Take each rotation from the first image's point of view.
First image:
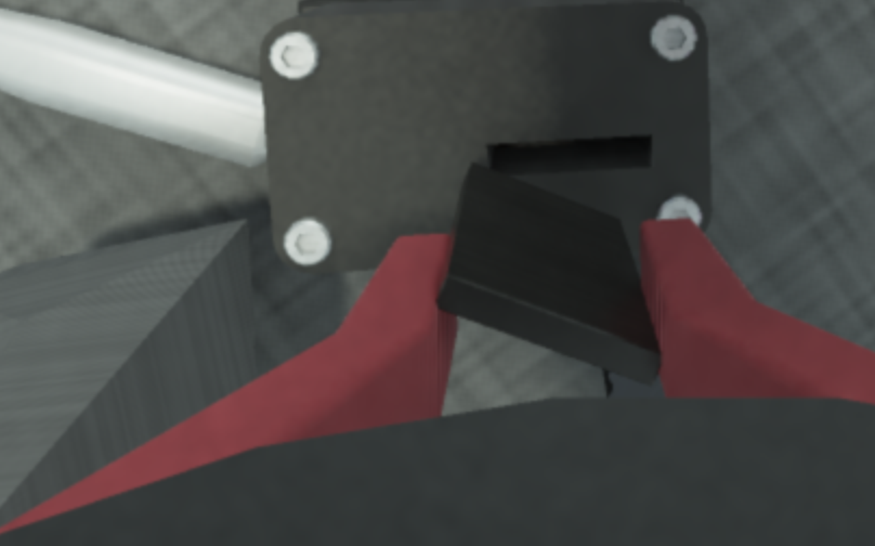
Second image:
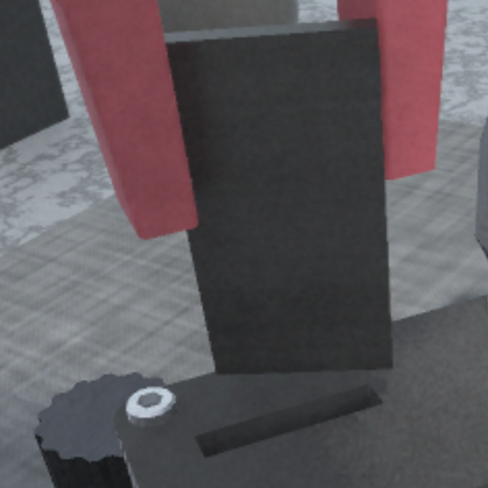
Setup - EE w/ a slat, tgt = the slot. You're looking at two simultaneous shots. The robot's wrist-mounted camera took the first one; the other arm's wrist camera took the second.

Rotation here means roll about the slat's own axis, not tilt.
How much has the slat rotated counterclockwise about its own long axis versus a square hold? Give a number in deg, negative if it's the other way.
-25
